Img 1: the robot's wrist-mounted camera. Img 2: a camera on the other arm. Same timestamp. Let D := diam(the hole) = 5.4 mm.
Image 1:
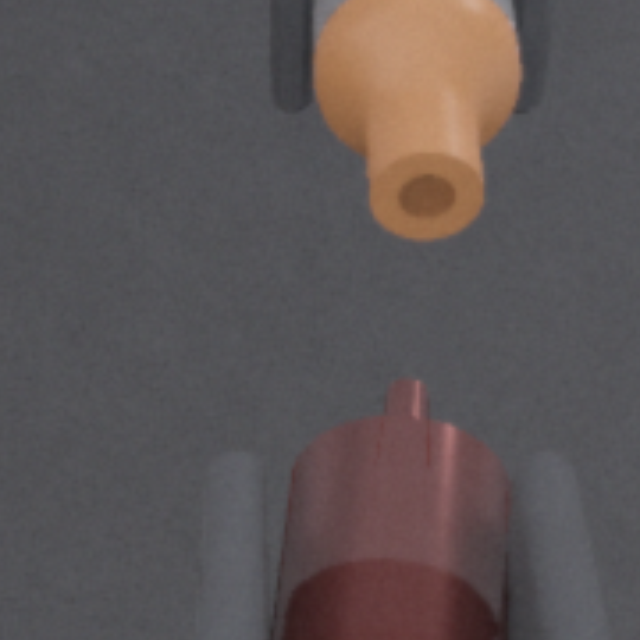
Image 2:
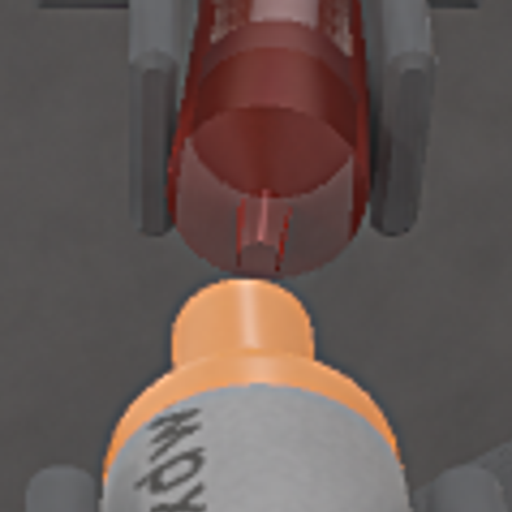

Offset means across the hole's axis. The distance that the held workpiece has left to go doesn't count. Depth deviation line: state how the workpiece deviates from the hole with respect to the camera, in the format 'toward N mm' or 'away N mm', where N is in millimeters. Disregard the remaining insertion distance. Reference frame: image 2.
away 5.5 mm
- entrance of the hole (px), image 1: [426, 197]
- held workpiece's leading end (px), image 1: [407, 393]
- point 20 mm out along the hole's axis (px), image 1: [439, 350]
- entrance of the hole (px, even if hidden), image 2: [242, 338]
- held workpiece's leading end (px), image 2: [259, 260]
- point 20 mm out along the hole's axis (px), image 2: [233, 207]
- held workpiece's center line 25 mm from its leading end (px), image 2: [273, 123]
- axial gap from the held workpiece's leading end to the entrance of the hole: 20.1 mm
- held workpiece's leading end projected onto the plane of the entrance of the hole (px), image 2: [271, 394]
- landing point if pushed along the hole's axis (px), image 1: [398, 239]
